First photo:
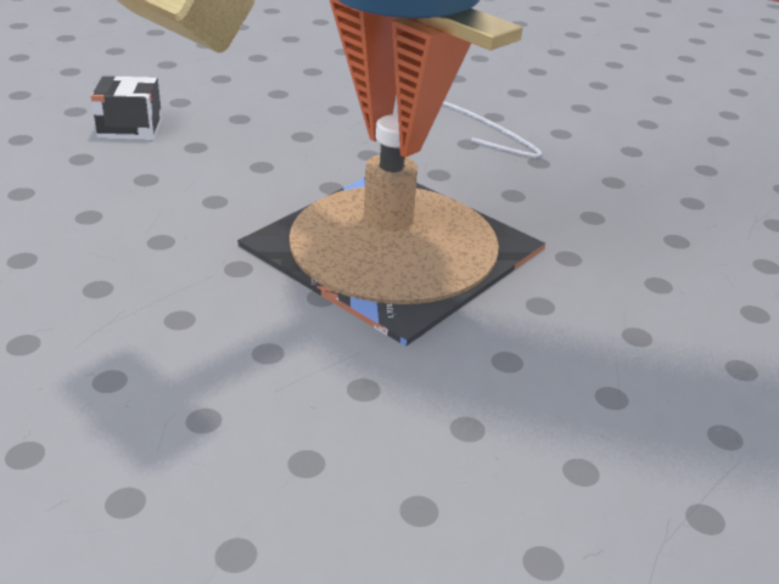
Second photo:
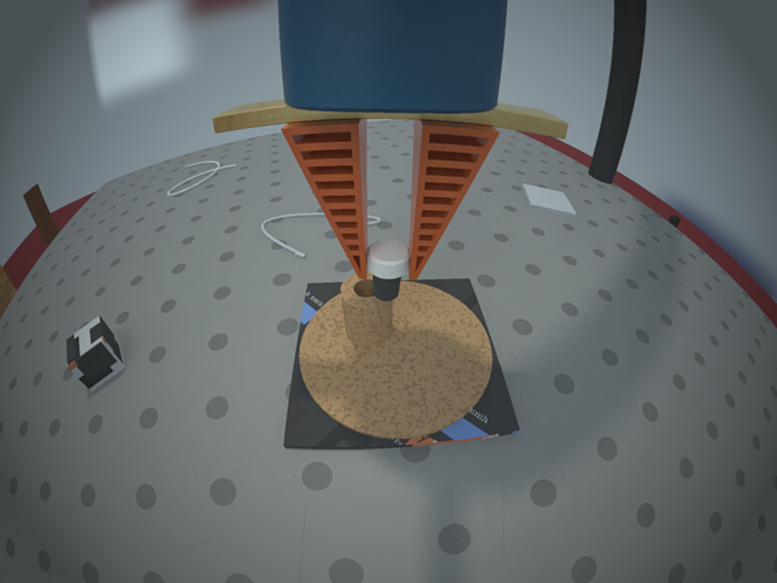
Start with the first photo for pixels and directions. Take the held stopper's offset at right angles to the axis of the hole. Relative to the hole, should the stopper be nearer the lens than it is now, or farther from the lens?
Farther
